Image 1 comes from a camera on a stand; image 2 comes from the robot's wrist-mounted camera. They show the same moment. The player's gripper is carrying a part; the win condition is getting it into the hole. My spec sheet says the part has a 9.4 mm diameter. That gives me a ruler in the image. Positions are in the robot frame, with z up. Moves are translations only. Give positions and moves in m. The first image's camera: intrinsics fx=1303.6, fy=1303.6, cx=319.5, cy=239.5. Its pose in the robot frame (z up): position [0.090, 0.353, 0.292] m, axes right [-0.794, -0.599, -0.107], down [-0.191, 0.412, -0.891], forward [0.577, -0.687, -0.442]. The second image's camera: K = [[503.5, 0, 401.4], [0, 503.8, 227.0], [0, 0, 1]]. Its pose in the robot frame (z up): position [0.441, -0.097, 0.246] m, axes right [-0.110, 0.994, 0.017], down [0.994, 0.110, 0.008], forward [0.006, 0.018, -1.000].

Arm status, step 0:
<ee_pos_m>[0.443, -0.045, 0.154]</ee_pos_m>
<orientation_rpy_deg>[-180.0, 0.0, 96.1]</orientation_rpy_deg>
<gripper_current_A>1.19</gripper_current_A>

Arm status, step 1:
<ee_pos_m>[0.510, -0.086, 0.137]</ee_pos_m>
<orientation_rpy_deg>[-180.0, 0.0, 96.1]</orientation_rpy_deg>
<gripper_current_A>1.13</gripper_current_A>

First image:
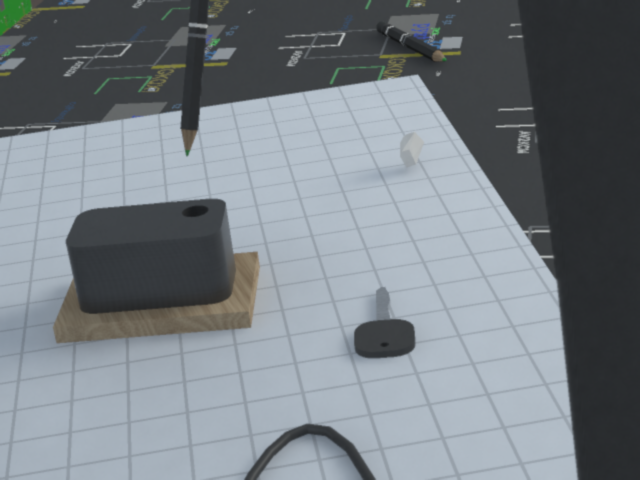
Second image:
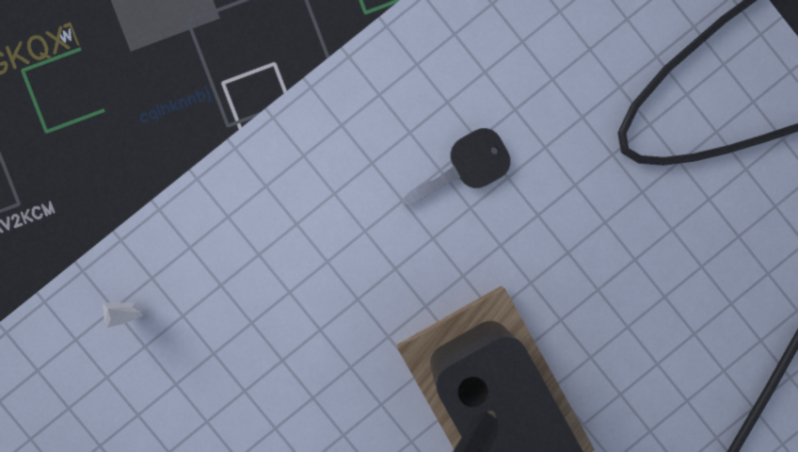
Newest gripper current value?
1.13 A

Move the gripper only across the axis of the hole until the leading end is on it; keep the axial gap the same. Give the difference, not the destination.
[0.003, -0.002, 0.000]

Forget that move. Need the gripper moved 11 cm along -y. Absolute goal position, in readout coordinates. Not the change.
[0.510, -0.196, 0.137]

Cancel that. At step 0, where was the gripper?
[0.443, -0.045, 0.154]
